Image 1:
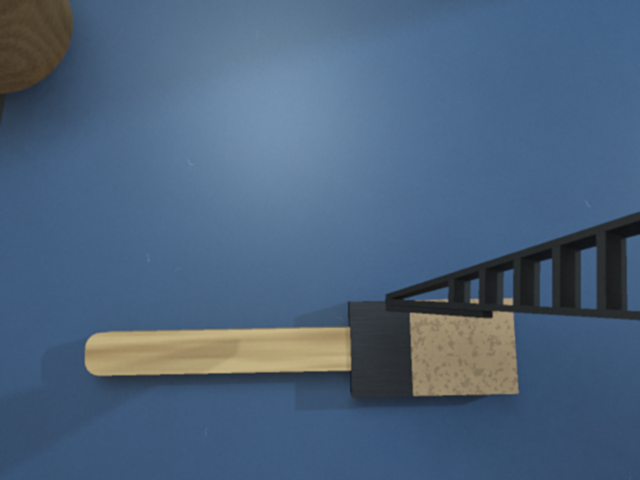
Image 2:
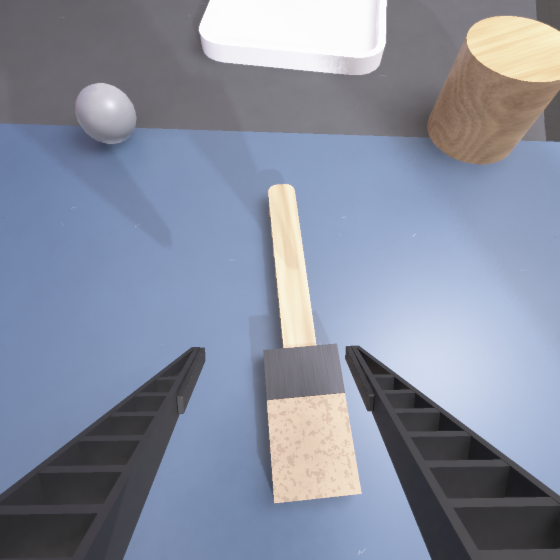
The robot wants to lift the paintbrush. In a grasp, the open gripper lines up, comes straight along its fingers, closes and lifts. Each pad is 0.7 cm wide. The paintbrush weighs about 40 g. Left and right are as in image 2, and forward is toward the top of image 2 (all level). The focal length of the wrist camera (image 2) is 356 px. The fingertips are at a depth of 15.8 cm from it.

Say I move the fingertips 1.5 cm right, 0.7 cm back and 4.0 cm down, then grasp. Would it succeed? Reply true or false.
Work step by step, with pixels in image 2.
Open fingertips: (246, 384) and (361, 383)
Their height above the table: 0.6 cm
Way in: clear.
The fingers overlap it by 1.1 cm from their tips.
Width at the pads: 4.0 cm
Once gripped, the pads press on it head-on.
Weight: about 40 g
Center of mass: (298, 341)
The pads can hold that.
Answer: true
